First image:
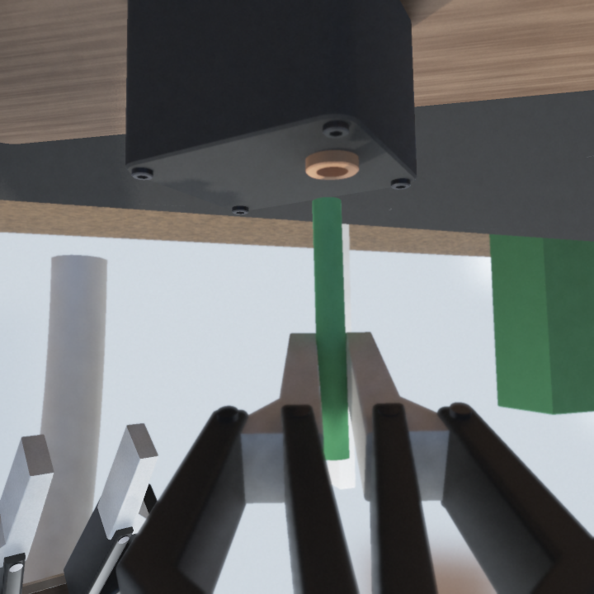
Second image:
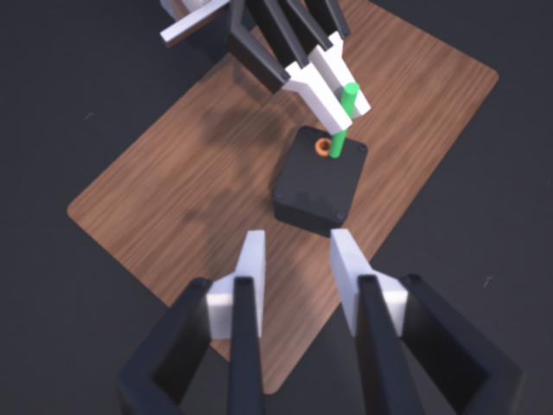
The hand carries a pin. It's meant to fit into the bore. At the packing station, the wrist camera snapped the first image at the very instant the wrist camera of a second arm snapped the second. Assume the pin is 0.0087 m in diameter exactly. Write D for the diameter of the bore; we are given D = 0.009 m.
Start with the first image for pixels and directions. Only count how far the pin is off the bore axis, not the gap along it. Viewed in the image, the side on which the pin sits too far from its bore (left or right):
Left
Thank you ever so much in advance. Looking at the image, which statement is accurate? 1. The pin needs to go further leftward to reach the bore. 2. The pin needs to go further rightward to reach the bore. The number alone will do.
2
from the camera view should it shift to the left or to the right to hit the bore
to the right
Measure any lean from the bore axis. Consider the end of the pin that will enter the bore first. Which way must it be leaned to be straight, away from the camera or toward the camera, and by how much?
Toward the camera, 2°
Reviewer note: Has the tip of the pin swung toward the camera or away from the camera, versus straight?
The tip has swung 2° away from the camera.
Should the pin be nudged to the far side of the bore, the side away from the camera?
No
